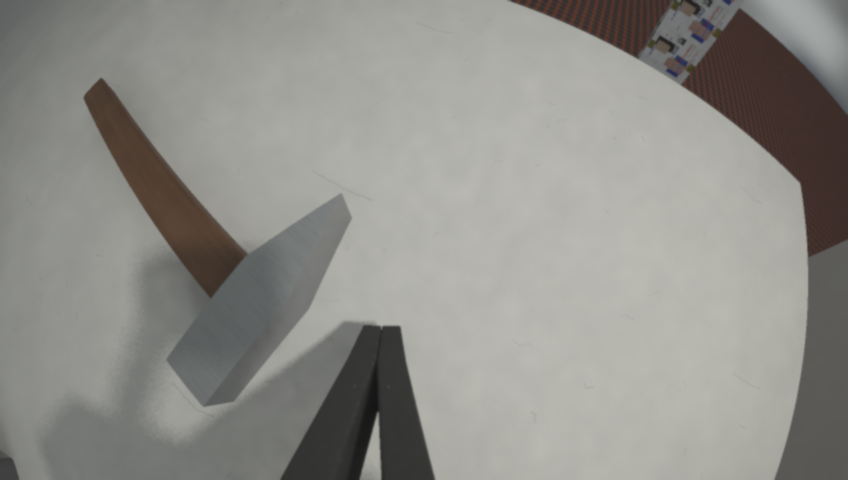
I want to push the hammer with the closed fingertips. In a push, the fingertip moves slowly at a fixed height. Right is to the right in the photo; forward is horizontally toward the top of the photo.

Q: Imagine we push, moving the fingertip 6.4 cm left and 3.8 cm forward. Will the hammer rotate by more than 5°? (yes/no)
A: yes
